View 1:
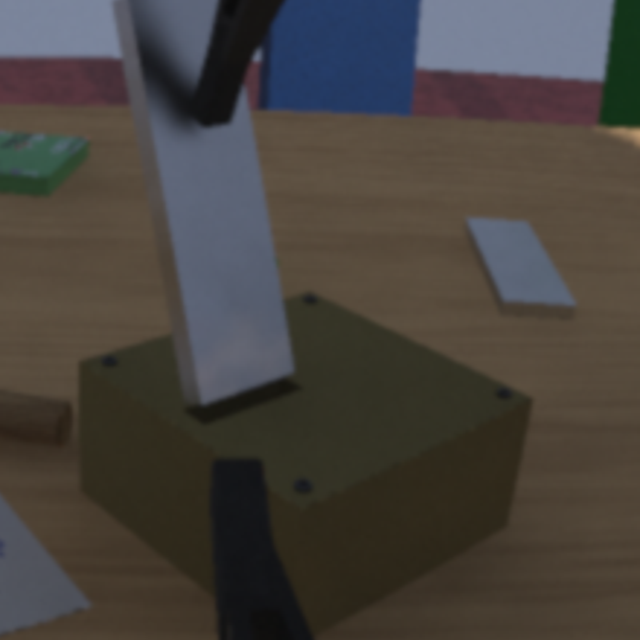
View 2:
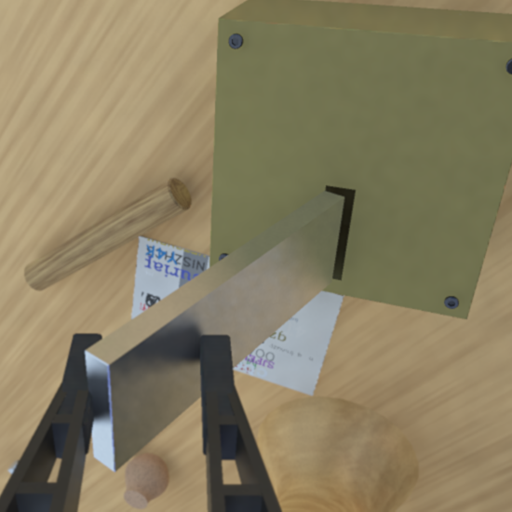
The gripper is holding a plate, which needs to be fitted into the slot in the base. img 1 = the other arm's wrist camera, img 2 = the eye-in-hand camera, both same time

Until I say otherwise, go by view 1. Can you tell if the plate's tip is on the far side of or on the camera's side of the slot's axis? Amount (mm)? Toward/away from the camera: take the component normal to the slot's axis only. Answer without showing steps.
1 mm to the far side

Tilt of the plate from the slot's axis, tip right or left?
Right

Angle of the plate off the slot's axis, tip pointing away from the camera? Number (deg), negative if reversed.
-15

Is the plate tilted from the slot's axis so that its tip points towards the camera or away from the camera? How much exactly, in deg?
15 degrees towards

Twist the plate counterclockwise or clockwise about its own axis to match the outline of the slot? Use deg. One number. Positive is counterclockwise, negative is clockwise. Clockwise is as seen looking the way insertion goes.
0

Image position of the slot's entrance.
[244, 399]

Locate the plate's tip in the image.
[241, 388]

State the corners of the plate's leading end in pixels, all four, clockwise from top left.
[185, 403], [277, 371], [294, 373], [201, 405]

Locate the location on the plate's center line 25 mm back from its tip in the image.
[223, 285]

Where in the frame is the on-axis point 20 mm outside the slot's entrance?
[249, 322]

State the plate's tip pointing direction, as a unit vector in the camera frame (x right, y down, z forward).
[0.18, 0.98, 0.12]

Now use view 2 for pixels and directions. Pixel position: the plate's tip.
[328, 237]

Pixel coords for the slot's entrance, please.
[333, 234]

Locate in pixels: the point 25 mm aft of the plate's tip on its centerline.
[284, 271]

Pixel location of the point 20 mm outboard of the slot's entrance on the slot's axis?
[323, 267]

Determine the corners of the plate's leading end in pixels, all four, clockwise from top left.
[324, 190], [344, 196], [331, 281], [313, 274]

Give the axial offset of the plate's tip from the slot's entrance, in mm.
2

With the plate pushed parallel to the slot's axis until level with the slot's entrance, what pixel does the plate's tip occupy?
[329, 233]

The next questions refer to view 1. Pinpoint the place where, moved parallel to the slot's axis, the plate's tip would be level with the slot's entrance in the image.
[240, 396]

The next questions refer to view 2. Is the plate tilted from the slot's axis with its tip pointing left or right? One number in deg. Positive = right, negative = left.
20
